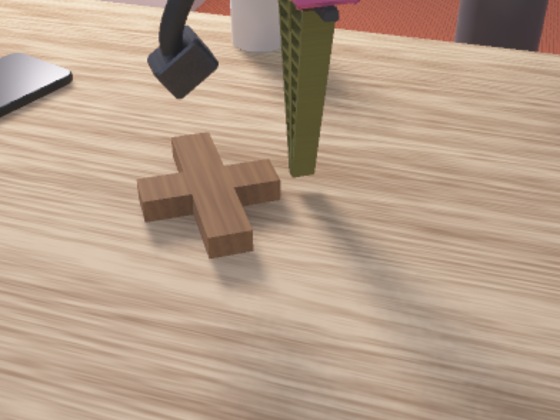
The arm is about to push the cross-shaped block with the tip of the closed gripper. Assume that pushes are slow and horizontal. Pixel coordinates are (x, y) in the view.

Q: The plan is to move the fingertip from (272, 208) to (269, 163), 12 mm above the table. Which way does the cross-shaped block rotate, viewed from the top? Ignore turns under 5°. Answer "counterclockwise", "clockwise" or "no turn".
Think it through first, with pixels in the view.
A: In the view, it goes mostly up.
The center of mass is at (208, 189). Projected to the push's height, it's at (208, 184).
The push's line passes right of the center of mass.
Pushing up, right of the center of mass, turns it counterclockwise.
Answer: counterclockwise
